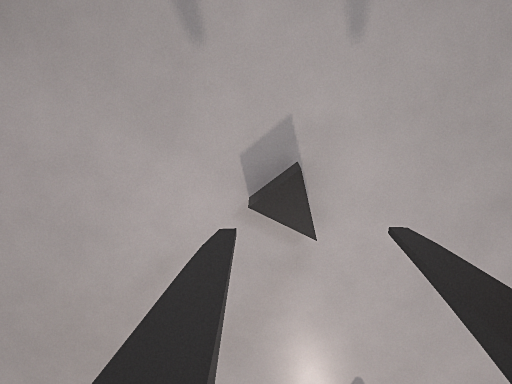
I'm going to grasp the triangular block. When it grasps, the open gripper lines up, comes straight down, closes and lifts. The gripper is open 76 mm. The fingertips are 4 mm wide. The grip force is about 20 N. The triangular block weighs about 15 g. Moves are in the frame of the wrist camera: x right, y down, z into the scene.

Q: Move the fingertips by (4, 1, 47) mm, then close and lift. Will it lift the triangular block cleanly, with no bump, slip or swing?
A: Yes

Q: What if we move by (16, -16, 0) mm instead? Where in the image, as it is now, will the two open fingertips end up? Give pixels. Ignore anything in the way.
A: (268, 199) and (421, 198)

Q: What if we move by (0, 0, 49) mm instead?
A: (241, 221) and (354, 220)

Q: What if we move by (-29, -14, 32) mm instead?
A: (193, 201) and (316, 199)
